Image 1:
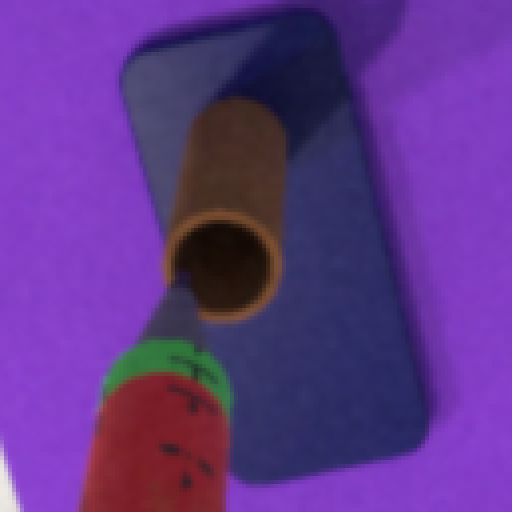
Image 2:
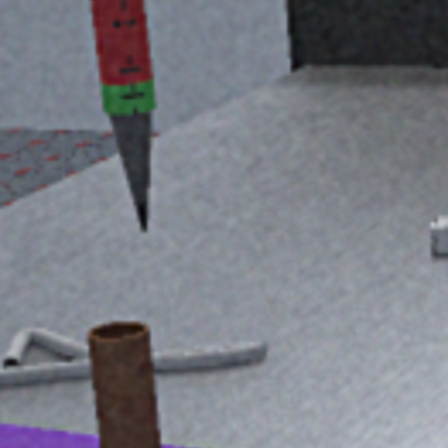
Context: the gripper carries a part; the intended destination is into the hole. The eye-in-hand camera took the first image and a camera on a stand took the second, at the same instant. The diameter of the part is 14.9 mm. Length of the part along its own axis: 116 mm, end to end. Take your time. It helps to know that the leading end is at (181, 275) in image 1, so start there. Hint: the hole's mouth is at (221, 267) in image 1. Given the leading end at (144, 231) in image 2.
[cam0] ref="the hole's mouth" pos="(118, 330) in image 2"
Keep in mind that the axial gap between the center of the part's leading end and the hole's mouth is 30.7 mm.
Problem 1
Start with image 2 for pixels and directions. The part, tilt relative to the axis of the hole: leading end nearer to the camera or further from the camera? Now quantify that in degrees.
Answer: 0.9° further

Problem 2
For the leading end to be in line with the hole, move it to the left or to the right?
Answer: left

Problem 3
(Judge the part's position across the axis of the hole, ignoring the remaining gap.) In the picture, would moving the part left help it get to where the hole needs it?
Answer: Yes

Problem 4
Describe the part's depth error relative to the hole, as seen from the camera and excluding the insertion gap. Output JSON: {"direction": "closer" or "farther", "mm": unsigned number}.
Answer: {"direction": "closer", "mm": 6}

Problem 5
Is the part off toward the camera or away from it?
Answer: toward
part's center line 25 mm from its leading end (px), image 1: (171, 358)
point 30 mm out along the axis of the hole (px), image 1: (210, 354)
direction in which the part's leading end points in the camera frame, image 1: [-0.04, -0.31, 0.95]
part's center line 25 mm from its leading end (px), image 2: (134, 145)
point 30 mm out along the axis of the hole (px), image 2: (107, 231)
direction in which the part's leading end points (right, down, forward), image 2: [0.08, 0.93, 0.37]
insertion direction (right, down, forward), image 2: [0.06, 0.93, 0.35]
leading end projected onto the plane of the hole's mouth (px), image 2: (155, 333)
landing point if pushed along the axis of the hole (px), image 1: (195, 193)

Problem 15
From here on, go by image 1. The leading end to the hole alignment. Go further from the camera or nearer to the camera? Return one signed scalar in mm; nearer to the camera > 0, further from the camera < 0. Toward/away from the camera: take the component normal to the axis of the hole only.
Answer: -11

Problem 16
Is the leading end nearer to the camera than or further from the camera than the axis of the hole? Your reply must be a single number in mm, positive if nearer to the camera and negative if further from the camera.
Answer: 11
